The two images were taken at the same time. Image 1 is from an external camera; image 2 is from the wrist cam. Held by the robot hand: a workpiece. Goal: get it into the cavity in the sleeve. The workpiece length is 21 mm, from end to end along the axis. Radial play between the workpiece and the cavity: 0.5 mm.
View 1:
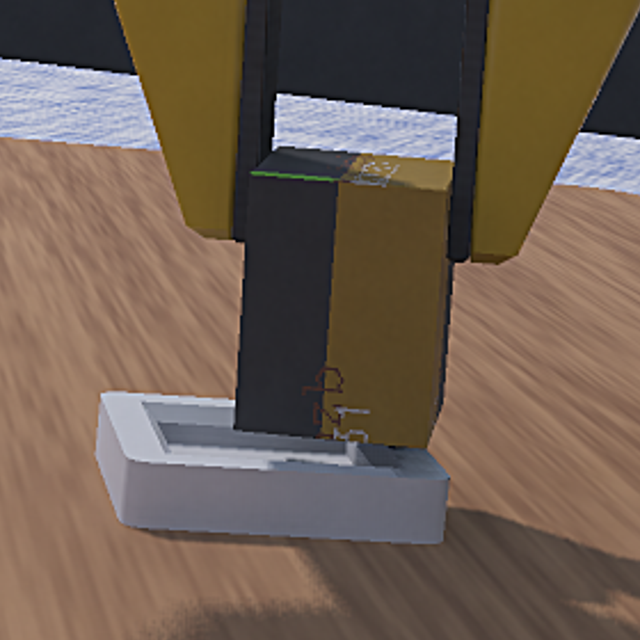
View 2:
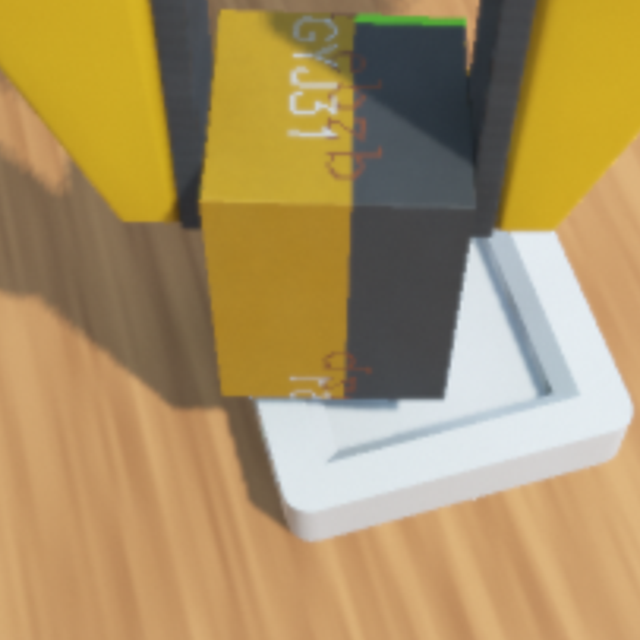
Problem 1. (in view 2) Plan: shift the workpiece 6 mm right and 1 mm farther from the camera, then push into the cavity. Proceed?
Not yet. Swing the workpiece's top 3 degrees closer to the camera, pivoting on its leading end. Turn it 17 degrees counterclockwise, as seen from its top. Then make that move, and push it straight in.
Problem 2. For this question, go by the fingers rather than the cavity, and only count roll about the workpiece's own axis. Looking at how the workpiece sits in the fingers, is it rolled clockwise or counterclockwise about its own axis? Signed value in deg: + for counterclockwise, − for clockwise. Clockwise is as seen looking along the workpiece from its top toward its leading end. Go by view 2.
0
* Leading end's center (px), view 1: (341, 417)
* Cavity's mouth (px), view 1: (268, 433)
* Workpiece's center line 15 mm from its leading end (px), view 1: (354, 241)
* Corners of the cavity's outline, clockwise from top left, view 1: (158, 405), (349, 418), (385, 463), (180, 450)
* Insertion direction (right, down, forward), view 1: [-0.11, 0.98, 0.14]
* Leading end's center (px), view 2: (335, 308)
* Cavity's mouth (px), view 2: (413, 319)
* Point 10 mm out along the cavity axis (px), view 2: (419, 241)
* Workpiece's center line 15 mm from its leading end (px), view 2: (339, 173)
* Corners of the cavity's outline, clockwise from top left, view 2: (279, 257), (482, 208), (556, 384), (337, 441)
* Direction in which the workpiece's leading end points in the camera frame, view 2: [-0.04, 0.54, 0.84]
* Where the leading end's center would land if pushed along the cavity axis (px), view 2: (336, 323)
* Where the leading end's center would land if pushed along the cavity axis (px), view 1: (339, 441)
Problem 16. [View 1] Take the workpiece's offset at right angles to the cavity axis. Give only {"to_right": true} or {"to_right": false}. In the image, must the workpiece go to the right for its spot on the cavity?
{"to_right": false}
